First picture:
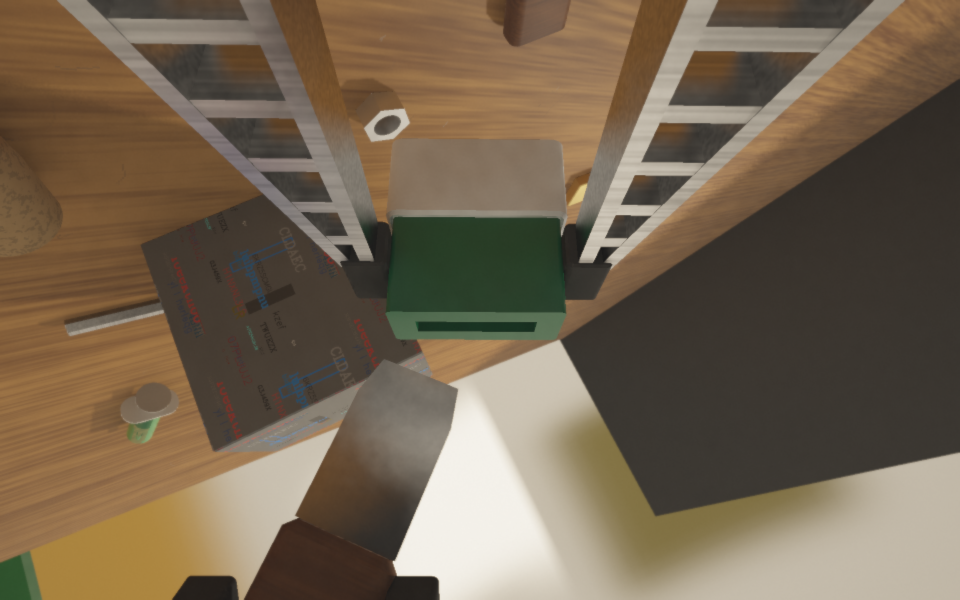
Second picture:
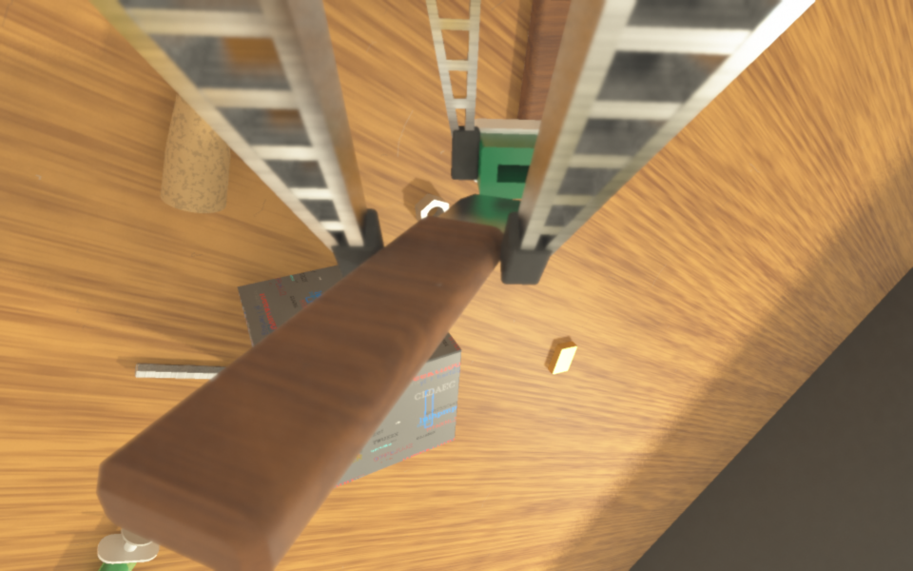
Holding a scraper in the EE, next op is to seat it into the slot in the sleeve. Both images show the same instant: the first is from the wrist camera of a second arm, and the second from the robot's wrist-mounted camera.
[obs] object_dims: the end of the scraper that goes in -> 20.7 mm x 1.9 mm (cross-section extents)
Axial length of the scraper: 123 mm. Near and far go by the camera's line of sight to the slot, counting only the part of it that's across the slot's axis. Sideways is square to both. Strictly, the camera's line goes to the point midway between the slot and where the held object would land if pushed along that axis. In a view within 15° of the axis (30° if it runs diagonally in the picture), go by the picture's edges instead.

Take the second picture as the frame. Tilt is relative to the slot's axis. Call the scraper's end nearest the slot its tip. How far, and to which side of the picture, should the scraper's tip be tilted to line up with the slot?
19° to the left
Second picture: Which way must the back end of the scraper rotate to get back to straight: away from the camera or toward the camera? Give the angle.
Away from the camera, 11°
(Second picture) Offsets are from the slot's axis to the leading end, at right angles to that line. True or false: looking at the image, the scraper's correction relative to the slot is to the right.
True
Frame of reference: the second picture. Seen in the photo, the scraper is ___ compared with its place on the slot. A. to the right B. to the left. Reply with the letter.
B
